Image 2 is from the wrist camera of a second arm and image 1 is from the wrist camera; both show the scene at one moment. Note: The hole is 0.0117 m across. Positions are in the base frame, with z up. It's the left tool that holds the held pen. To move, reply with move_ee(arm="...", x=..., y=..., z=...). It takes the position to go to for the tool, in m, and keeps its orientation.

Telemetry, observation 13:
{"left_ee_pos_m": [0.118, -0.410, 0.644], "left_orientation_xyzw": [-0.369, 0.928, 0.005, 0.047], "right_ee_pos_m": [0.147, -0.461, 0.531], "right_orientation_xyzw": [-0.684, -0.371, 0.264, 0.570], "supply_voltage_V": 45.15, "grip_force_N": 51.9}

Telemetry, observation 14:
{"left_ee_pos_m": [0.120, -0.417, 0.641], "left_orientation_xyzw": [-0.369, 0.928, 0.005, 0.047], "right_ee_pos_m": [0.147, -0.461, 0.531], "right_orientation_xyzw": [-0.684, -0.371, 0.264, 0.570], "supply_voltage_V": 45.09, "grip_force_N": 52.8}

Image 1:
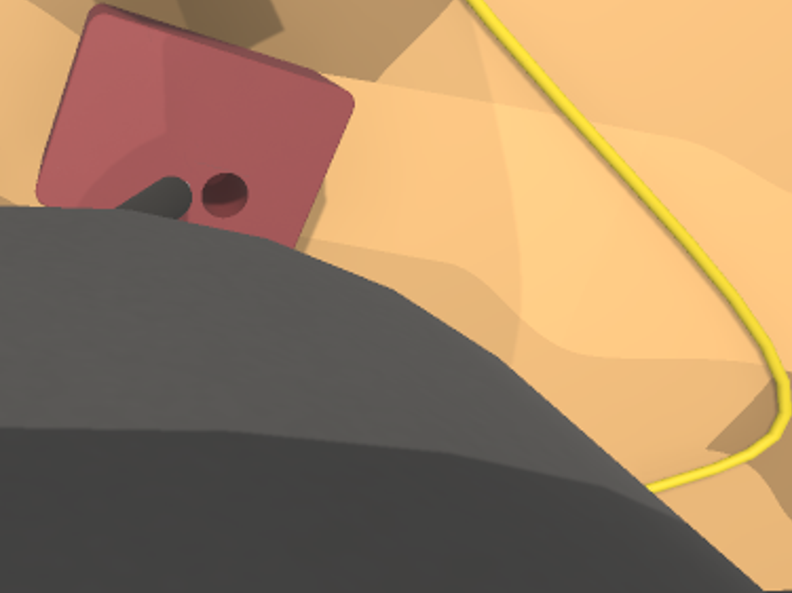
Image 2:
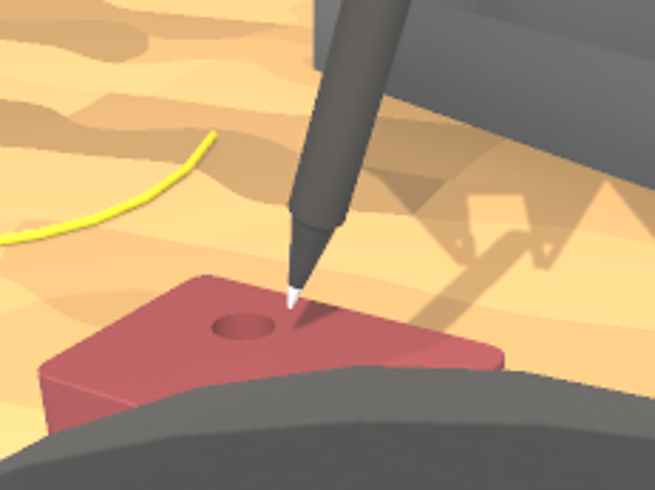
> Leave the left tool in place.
move_ee(arm="left", x=0.120, y=-0.417, z=0.641)
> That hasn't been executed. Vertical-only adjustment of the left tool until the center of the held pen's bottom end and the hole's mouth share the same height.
move_ee(arm="left", x=0.120, y=-0.417, z=0.634)
